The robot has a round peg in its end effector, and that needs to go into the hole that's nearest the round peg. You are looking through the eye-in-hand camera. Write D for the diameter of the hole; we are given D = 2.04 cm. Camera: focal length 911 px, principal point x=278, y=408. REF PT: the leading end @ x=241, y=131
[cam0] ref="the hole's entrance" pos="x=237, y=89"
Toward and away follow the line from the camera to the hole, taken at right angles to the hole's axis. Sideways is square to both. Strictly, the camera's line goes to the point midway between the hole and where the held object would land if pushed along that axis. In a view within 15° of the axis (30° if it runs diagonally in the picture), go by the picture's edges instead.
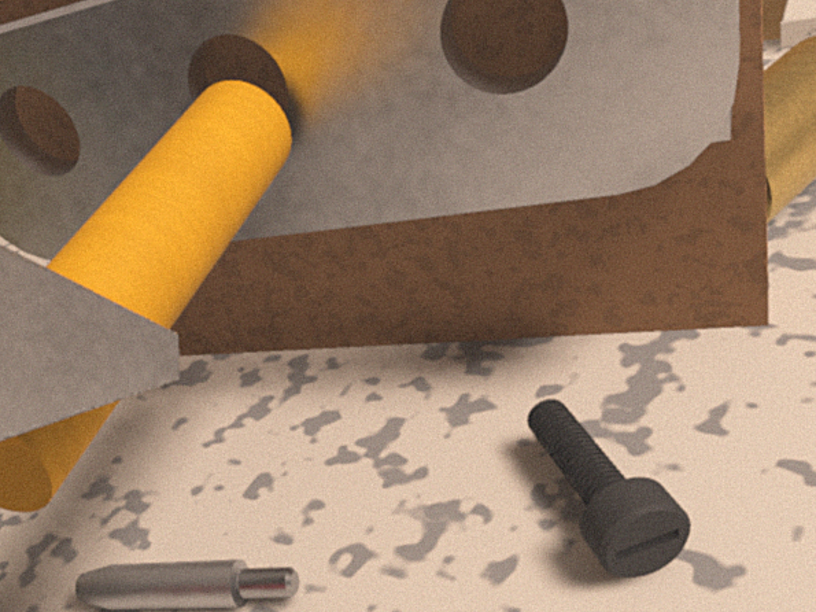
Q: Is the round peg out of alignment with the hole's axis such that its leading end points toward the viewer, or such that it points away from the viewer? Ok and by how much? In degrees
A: 1° toward
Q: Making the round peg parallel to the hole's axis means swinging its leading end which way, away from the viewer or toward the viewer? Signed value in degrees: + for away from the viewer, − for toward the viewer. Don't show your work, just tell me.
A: 1
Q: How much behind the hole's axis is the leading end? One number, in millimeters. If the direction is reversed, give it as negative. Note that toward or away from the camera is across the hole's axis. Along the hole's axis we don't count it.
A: 3.2
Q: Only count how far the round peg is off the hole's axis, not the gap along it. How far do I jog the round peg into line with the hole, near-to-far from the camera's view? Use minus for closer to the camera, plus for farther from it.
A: -3.2 mm
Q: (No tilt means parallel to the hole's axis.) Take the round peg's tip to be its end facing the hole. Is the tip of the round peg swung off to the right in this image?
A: No.
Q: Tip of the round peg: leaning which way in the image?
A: Left
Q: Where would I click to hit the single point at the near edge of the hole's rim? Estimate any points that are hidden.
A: x=269, y=53
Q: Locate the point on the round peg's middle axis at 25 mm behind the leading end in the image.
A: x=186, y=201
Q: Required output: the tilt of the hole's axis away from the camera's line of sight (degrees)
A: 34
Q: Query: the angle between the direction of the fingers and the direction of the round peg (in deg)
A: 41
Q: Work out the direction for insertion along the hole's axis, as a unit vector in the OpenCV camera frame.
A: [0.36, -0.65, 0.67]
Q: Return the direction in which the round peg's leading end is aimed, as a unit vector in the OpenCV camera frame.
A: [0.35, -0.67, 0.65]
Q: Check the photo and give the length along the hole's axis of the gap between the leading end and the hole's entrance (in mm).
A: 4.0
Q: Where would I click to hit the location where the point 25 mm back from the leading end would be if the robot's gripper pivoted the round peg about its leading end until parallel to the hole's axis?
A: x=184, y=196
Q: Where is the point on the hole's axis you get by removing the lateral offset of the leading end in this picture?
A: x=229, y=98
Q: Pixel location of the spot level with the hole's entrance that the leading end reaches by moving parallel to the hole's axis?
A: x=249, y=122
